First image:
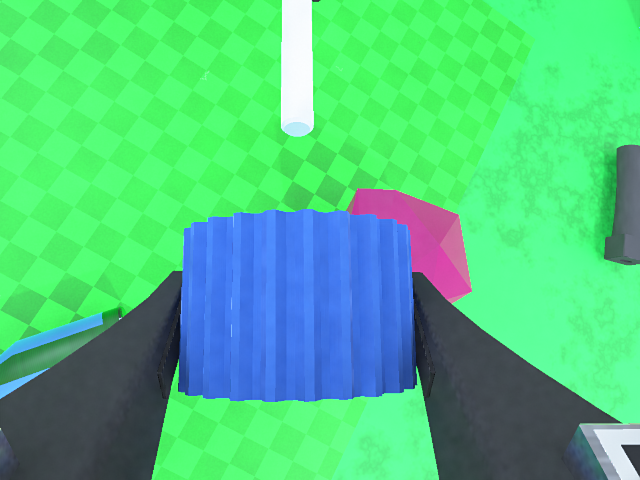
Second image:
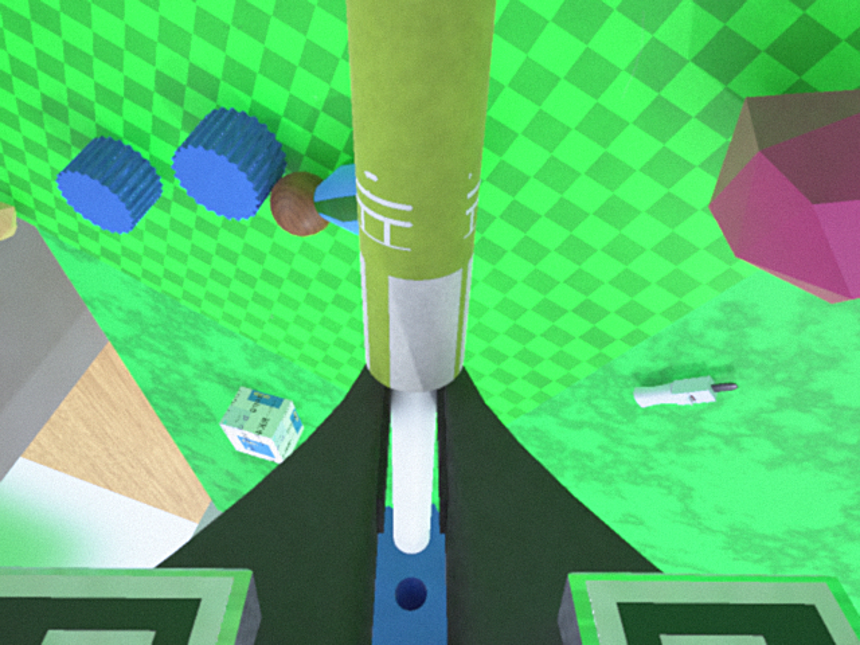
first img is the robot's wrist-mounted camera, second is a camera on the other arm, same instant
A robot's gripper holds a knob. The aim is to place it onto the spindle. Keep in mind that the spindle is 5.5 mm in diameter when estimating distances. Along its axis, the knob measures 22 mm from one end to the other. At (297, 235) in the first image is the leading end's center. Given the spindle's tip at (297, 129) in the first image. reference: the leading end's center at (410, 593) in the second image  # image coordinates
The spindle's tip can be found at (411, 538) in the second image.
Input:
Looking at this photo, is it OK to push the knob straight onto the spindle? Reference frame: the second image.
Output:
Not yet. Swing the knob's tail end 6° to the left and 9° toward the viewer, pivoting on its leading end. Then push it straight on.
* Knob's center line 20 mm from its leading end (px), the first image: (298, 368)
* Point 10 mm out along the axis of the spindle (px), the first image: (297, 182)
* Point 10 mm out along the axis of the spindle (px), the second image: (411, 568)
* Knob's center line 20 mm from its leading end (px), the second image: (420, 623)
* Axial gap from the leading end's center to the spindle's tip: 1.92 cm
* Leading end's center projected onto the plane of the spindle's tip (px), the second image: (412, 538)
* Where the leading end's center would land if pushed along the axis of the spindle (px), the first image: (297, 129)
